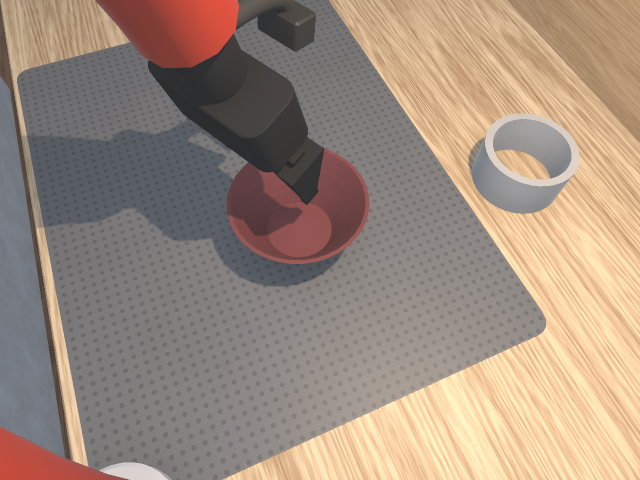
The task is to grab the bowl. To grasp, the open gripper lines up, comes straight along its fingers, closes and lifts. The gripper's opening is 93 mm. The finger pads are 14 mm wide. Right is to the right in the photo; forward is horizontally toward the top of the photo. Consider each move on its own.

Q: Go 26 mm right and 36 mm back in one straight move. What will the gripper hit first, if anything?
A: The bowl

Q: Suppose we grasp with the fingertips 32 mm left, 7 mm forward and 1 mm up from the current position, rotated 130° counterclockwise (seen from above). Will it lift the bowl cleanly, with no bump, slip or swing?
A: No

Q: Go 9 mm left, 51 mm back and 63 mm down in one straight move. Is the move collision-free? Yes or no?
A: No
